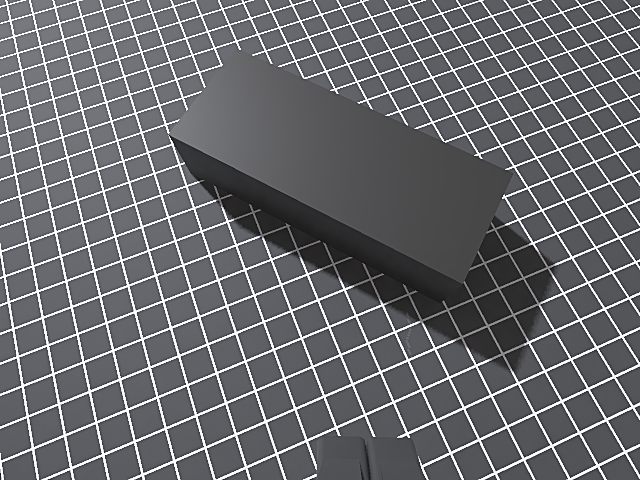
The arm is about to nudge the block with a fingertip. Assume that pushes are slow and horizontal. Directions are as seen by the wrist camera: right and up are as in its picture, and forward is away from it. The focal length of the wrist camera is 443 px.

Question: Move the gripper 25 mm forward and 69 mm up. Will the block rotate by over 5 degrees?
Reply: Yes

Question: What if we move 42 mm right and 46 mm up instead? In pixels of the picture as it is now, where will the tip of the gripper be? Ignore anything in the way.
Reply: (543, 272)

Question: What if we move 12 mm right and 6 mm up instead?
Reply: (415, 443)
